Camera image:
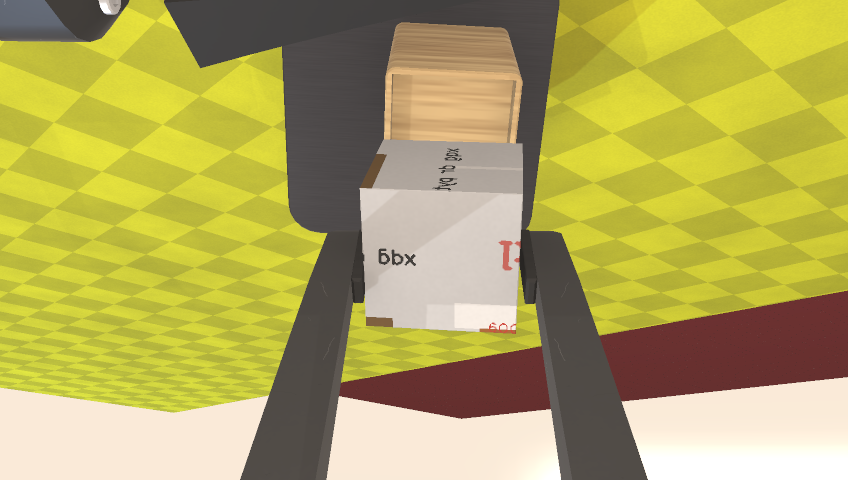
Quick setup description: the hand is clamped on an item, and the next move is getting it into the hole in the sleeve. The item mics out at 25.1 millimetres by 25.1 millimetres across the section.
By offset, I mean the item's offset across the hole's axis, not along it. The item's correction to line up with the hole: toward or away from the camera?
Toward
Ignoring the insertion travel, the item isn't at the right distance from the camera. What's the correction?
Bring it closer to the camera.
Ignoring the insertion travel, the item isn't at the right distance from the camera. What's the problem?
It's too far from the camera.
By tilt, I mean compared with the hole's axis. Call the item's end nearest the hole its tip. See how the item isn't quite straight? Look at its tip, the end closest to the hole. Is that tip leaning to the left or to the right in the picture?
Right
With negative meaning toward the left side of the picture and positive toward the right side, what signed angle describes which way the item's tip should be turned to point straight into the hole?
-5°
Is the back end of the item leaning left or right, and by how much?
Left, 5°
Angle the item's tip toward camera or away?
toward
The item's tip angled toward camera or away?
away
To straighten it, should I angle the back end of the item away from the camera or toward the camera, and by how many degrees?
Away from the camera, 3 degrees
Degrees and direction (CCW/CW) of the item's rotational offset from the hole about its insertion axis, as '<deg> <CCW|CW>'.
3 CCW
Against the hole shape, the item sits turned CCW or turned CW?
CCW
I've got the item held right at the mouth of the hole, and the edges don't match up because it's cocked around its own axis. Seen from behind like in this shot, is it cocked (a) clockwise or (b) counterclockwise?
b
